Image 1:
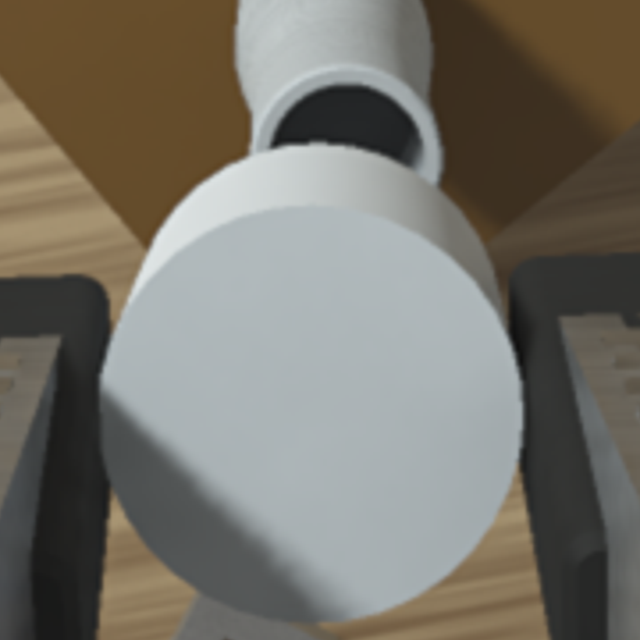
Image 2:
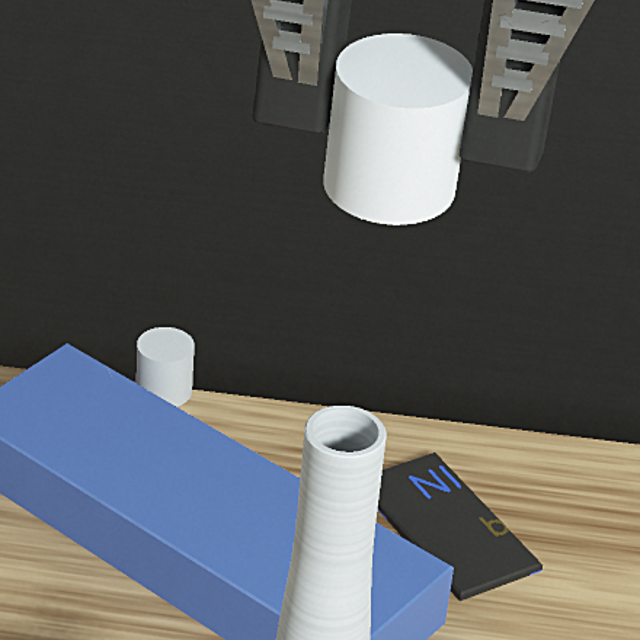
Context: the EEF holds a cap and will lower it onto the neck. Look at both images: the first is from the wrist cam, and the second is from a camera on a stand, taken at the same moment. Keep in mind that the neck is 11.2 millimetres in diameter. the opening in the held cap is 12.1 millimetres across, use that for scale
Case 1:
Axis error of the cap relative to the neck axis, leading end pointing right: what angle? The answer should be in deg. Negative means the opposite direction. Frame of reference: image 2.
-1
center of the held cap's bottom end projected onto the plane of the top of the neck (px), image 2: [361, 433]
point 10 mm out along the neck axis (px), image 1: [350, 193]
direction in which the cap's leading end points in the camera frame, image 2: [0.00, 0.76, 0.65]
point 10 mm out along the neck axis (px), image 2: [351, 373]
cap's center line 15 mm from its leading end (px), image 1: [311, 401]
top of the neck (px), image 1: [346, 161]

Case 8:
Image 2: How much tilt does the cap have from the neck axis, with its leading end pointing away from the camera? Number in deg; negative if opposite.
2
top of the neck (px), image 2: [345, 430]
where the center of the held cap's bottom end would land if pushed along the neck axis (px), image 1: [309, 164]
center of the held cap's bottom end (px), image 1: [317, 326]
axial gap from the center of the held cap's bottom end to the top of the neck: 41 mm

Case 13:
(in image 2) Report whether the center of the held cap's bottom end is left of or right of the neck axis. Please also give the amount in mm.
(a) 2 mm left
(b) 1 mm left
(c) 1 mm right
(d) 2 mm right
d

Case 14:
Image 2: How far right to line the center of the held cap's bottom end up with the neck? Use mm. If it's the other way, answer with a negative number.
-2
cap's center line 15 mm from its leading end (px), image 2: [402, 86]
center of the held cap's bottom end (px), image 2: [388, 186]

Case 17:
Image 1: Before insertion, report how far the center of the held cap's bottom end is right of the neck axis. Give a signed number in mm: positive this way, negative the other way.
-2

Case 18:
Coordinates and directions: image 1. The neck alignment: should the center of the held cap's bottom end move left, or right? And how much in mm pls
right, 2 mm
